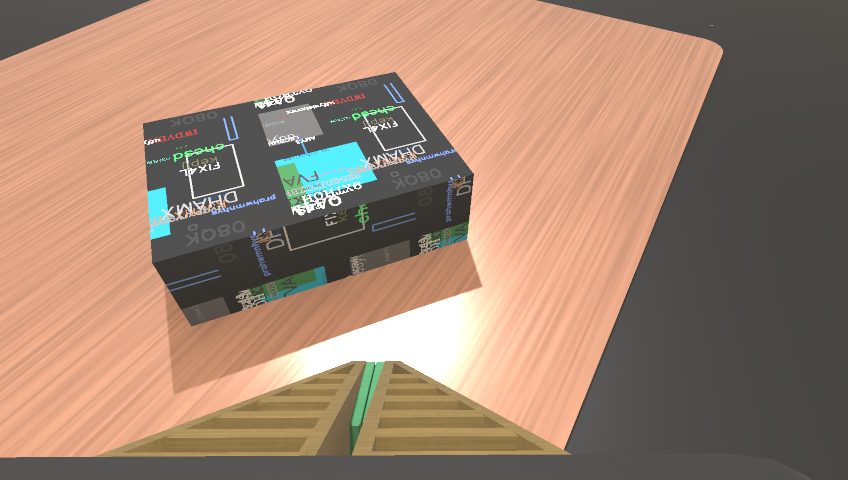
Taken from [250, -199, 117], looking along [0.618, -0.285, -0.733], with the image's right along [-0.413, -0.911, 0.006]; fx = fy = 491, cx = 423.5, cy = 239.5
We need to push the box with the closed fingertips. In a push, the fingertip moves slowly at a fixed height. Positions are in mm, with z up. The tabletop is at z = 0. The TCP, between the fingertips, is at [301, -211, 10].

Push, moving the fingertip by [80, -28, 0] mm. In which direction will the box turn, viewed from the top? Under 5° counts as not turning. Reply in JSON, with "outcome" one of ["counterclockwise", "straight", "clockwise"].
{"outcome": "counterclockwise"}
